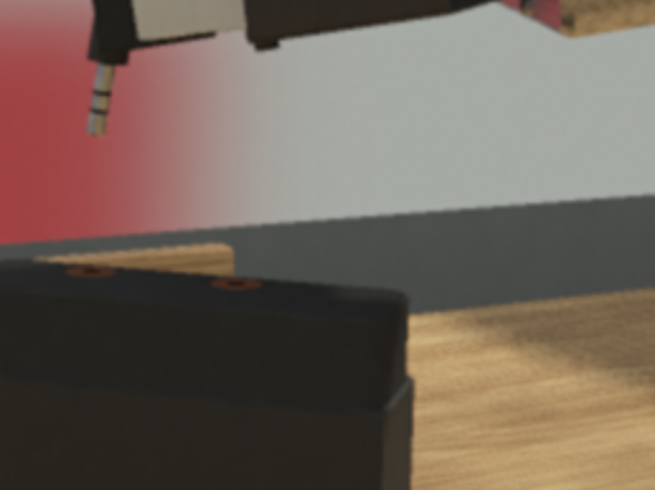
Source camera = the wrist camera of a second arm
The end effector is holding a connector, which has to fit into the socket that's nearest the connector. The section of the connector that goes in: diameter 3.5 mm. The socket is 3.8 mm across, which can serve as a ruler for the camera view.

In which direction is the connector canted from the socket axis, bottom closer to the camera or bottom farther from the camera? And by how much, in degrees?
Hard to tell from this view: somewhere between 4.0° closer and 28.0° farther. A closer look or another angle would help.
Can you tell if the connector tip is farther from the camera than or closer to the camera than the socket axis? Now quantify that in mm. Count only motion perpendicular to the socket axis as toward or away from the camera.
Unclear from this view: somewhere between 2 mm closer and 8 mm farther. I'd look again from closer, or from another side.
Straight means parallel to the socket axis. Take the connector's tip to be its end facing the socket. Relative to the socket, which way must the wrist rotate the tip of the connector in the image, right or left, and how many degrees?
Right, 8.1 degrees
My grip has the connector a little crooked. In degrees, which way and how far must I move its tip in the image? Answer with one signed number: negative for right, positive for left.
-8.1°
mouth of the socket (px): [91, 271]
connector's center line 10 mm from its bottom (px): [103, 82]
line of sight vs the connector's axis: 80.5°
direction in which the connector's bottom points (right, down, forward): [-0.17, 0.98, 0.09]
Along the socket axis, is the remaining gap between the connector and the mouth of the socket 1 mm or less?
no
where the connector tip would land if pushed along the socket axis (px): [92, 271]
